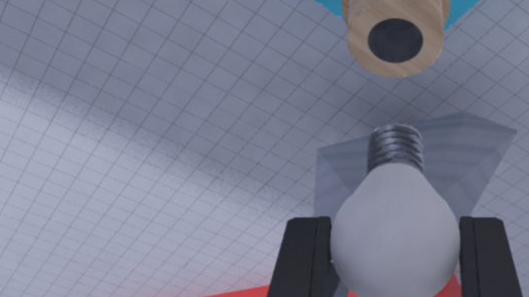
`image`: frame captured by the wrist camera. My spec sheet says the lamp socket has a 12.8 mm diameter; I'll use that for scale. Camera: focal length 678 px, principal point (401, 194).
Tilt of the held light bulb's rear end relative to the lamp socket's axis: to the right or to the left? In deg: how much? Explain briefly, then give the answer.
Leading end at (395, 140)
30 mm back along its center line: (395, 258)
If it were straight, that would be at (394, 259)
The difference has a component of 0.4 px to the right
At about 5.46 px/mm, that's 0.4 / 5.46 = 0.1 mm
Its rear end leans asin(0.1 / 30) = 0° that way
Answer: 0 degrees
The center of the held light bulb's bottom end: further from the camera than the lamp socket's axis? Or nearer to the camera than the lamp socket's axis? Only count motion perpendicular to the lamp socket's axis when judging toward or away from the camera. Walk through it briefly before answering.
Leading end at (395, 140), lamp socket at (395, 41)
Gap along the axis ≈ 26.5 mm
Pushed straight in, it lands at (396, 59)
Its miss has a component of 18.3 px further from the camera
Scale that way ≈ 3.42 px/mm
Offset = 18.3 / 3.42 = 5.4 mm
Answer: Further
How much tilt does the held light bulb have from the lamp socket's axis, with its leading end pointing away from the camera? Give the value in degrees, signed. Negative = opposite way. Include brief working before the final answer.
Leading end at (395, 140)
30 mm back along its center line: (395, 258)
If it were straight, that would be at (394, 259)
The difference has a component of 0.6 px nearer to the camera
At about 3.06 px/mm, that's 0.6 / 3.06 = 0.2 mm
Its rear end leans asin(0.2 / 30) = 0° that way
Answer: 0
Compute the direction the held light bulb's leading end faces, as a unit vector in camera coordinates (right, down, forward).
[0.00, -0.77, 0.64]
